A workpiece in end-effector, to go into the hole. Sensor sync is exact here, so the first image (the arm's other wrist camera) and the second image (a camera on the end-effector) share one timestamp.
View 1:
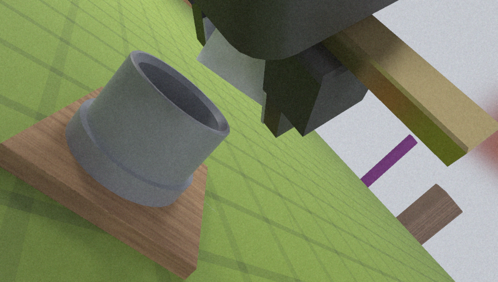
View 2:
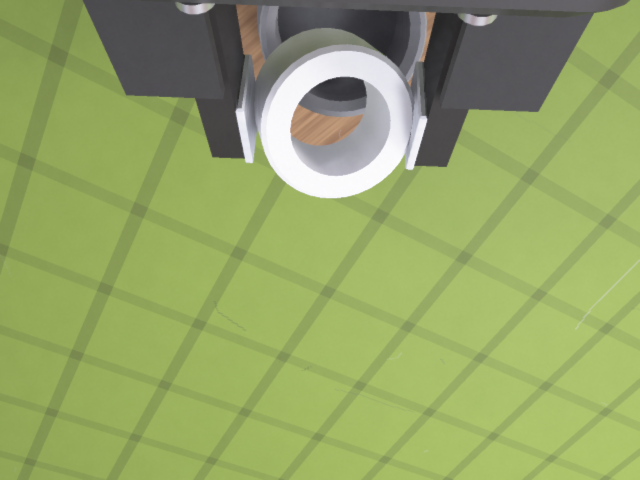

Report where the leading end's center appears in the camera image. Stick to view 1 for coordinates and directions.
(235, 86)
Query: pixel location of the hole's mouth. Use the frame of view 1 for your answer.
(184, 91)
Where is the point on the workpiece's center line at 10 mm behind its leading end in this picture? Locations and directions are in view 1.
(252, 61)
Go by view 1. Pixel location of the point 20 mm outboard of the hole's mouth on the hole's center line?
(226, 42)
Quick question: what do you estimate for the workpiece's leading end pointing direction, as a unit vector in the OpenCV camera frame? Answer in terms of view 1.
[-0.57, 0.81, 0.13]
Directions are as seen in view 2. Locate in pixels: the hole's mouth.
(343, 35)
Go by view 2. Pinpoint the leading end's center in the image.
(323, 102)
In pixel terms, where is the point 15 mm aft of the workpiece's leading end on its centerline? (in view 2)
(339, 125)
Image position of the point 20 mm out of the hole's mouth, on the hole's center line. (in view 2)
(351, 52)
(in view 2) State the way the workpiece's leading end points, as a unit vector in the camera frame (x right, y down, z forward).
[-0.21, -0.53, 0.82]
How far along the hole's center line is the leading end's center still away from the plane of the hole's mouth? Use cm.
1.09 cm
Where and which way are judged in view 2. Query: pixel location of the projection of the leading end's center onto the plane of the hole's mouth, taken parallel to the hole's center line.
(321, 89)
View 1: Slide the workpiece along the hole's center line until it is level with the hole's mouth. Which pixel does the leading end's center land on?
(214, 110)
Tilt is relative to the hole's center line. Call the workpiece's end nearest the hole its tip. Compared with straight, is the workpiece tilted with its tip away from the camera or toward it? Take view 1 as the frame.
It's tilted with its tip toward the camera.
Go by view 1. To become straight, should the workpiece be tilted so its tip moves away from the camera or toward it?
It should be tilted so its tip moves away from the camera.
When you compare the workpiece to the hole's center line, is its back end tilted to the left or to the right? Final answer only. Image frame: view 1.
Left
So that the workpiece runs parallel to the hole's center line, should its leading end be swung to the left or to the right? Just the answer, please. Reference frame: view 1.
Left
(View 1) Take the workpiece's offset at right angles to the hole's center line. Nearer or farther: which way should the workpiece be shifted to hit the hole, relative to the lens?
Nearer
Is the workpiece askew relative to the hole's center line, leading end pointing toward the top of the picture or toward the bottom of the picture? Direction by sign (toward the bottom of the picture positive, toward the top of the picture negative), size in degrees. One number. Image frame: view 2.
-2
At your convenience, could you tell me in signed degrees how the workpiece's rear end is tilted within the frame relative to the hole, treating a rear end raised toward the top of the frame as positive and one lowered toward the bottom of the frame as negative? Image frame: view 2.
-2°
